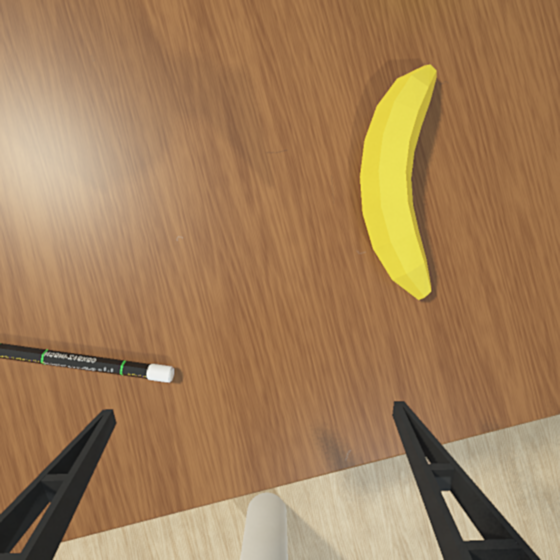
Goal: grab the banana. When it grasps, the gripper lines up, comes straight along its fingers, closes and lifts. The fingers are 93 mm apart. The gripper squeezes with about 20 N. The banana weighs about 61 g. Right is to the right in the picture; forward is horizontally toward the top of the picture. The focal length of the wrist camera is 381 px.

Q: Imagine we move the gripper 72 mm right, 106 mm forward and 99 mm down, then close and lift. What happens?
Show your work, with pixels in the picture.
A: Open fingertips: (308, 180) and (464, 176)
Their height above the table: 11 mm
Way in: clear.
The fingers overlap it by 18 mm from their tips.
Width at the pads: 29 mm
Once gripped, the pads press on it head-on.
Weight: about 61 g
Center of mass: (396, 178)
The pads can hold that.
Answer: It's held firmly, and lifts cleanly.

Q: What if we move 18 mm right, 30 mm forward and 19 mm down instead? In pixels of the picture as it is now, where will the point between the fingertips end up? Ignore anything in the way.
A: (303, 317)

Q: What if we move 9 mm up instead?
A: (251, 421)

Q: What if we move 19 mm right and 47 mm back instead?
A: (310, 554)

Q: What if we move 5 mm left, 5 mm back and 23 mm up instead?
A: (230, 457)
